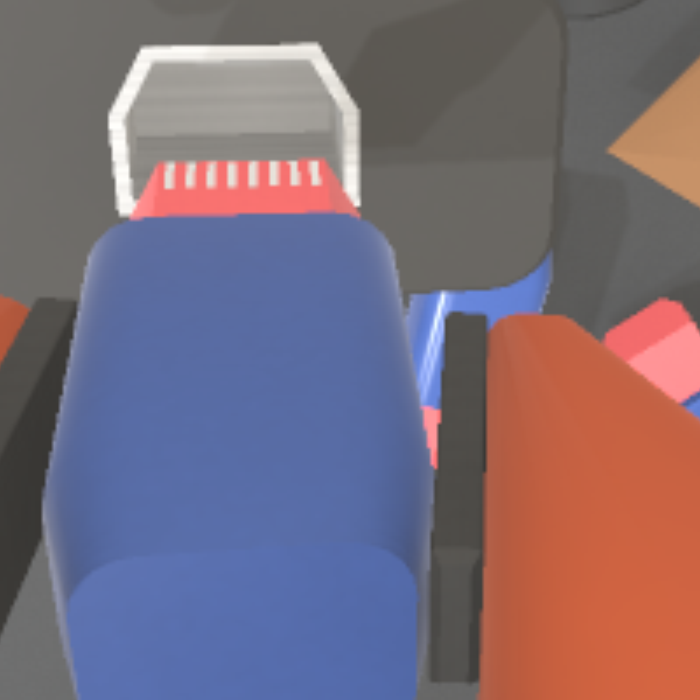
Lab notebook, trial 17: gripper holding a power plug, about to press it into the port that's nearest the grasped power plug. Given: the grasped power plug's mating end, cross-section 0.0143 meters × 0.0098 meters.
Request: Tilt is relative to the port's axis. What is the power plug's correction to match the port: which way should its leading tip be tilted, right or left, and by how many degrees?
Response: Left, 2 degrees

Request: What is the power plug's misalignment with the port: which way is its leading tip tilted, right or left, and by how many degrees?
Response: Right, 2 degrees

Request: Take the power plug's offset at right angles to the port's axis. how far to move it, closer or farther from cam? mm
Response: closer, 2 mm

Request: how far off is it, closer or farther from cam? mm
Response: farther, 2 mm
